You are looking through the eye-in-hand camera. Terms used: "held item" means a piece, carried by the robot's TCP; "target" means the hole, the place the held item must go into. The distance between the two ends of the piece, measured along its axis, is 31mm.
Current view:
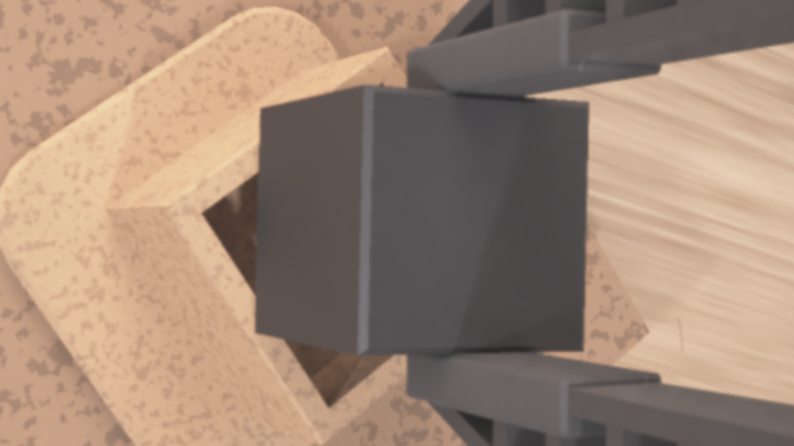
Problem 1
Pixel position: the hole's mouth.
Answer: (355, 243)
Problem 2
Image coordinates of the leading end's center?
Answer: (356, 223)
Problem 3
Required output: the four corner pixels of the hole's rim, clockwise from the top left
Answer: (200, 213), (382, 82), (495, 271), (328, 408)
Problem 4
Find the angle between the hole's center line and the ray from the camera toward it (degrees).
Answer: 26 degrees
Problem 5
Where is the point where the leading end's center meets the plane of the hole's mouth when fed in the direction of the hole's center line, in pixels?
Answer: (349, 223)
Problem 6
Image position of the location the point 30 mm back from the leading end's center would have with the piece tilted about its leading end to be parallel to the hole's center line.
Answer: (481, 221)
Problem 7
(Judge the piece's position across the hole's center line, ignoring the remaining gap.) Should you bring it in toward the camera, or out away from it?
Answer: Out away from it
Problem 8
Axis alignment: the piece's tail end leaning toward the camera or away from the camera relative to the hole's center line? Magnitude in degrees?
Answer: toward, 1 degree
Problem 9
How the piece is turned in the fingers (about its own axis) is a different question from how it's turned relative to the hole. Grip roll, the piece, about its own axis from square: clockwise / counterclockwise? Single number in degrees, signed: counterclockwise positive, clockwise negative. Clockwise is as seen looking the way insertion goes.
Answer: -1
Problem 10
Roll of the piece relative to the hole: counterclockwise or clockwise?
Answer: clockwise
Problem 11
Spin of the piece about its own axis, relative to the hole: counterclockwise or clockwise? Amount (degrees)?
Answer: clockwise, 36 degrees
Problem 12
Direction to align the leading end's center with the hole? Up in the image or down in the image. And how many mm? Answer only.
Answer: down, 3 mm
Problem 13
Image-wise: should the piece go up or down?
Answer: Down
